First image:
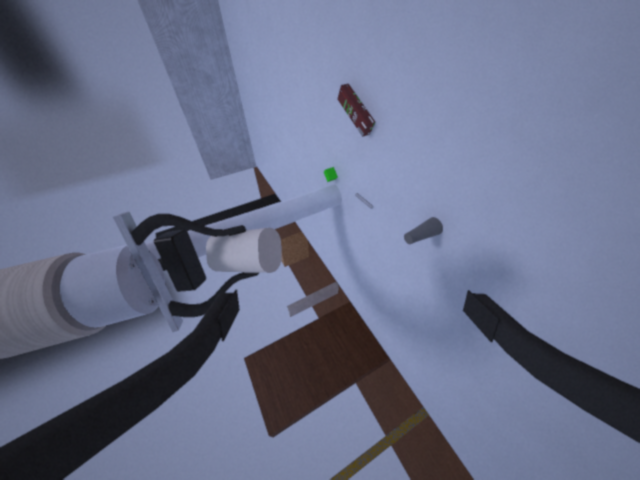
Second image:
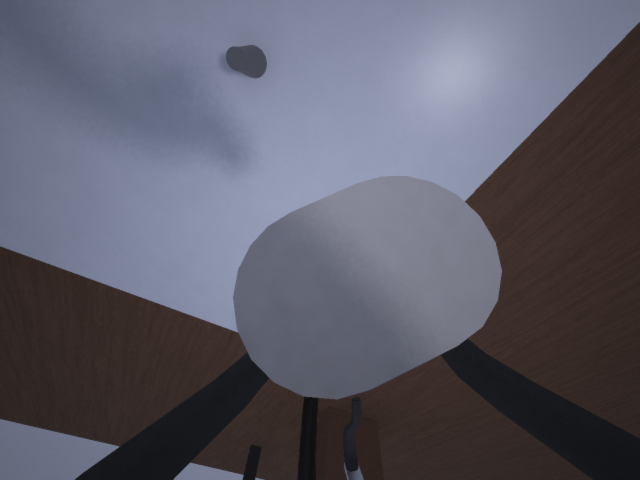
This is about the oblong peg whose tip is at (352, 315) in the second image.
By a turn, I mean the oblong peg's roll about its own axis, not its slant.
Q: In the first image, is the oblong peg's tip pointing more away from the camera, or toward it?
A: Toward
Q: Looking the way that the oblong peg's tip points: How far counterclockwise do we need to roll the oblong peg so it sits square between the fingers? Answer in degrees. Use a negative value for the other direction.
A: -24
